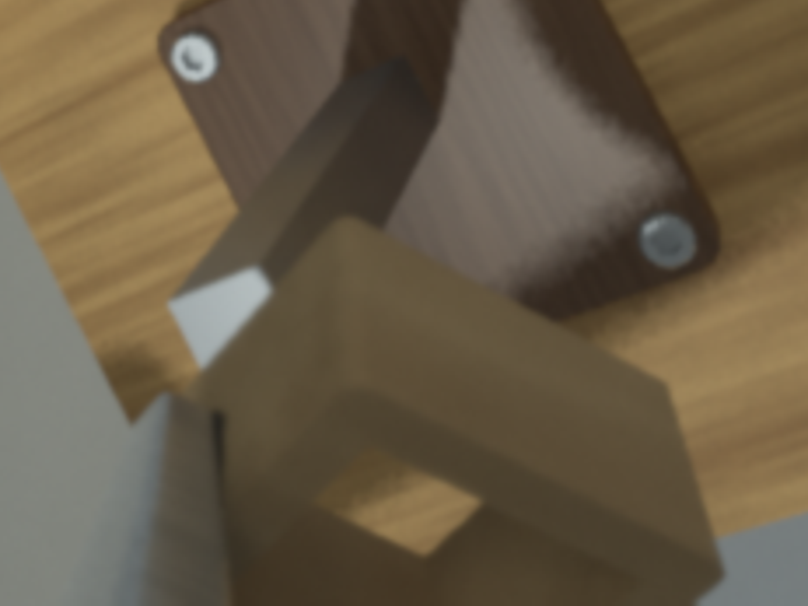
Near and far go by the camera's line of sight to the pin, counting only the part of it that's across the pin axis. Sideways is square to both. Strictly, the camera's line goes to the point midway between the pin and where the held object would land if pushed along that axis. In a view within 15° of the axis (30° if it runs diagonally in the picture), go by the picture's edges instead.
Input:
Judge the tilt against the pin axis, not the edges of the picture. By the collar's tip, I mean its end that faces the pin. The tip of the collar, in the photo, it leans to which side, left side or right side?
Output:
left
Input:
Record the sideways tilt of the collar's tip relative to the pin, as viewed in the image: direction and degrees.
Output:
Left, 22°
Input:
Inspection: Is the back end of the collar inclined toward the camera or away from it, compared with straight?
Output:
The back end is inclined 10° away from the camera.
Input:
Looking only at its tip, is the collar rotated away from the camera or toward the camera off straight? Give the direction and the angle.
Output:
Toward the camera, 10°
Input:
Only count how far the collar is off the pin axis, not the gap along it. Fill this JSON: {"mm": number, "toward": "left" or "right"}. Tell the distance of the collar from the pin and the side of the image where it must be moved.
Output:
{"mm": 14, "toward": "left"}
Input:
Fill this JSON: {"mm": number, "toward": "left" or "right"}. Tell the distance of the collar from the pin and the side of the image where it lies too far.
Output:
{"mm": 14, "toward": "right"}
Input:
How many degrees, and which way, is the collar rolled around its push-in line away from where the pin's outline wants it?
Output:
25° counterclockwise.
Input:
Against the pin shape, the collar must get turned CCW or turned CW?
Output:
CW
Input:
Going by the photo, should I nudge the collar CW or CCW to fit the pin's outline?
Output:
Nudge it 25° CW.
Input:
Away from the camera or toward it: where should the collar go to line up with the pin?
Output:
Away from it
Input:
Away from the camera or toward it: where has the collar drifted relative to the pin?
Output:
Toward it
